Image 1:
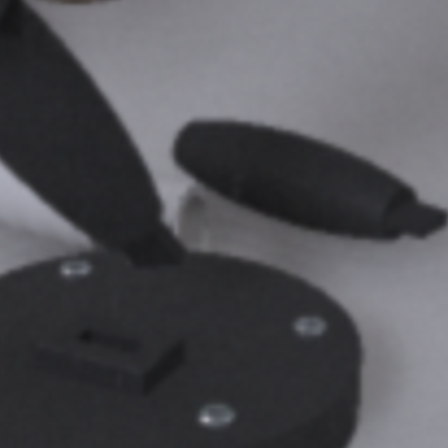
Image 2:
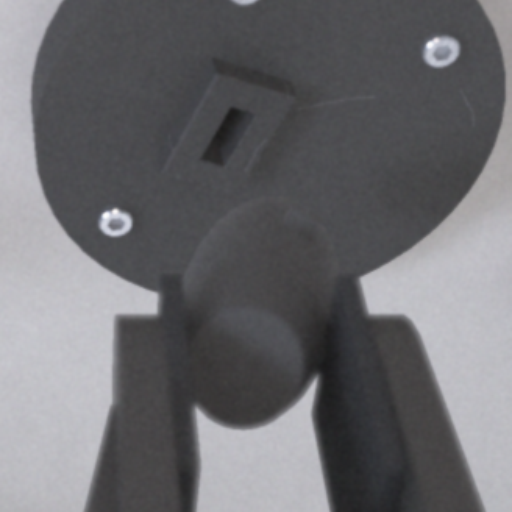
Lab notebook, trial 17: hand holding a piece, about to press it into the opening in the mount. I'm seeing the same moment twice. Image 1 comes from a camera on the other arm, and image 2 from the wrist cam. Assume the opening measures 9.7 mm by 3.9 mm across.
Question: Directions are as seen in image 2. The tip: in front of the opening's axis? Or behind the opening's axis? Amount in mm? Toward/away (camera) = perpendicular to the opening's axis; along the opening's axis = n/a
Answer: 8 mm behind
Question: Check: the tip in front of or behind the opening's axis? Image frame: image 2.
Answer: behind
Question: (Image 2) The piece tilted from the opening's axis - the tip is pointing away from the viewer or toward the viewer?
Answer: away
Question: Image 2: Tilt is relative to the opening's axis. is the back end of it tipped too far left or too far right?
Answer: left
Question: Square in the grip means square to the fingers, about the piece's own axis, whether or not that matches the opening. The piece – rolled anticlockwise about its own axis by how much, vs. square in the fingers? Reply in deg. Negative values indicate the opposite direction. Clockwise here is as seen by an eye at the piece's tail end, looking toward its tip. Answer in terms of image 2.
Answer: -26
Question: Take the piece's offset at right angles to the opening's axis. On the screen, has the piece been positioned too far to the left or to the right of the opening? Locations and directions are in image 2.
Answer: It has been positioned too far to the right.
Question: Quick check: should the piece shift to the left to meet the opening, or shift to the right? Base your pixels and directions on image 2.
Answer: It should shift to the left.
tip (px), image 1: [162, 259]
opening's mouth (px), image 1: [110, 340]
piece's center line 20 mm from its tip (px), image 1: [84, 166]
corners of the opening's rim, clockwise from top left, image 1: [75, 338], [89, 327], [145, 342], [132, 353]
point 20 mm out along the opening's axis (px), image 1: [105, 215]
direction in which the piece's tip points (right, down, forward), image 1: [0.52, 0.57, 0.63]
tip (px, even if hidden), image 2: [276, 229]
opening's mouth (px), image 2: [228, 137]
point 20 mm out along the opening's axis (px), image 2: [257, 236]
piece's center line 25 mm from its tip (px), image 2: [265, 274]
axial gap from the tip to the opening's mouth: 11 mm
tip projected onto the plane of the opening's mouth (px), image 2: [259, 176]
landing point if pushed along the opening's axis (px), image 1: [163, 326]
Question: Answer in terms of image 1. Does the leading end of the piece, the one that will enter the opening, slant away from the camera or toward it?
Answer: away
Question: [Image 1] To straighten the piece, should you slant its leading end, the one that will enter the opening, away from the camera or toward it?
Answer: toward
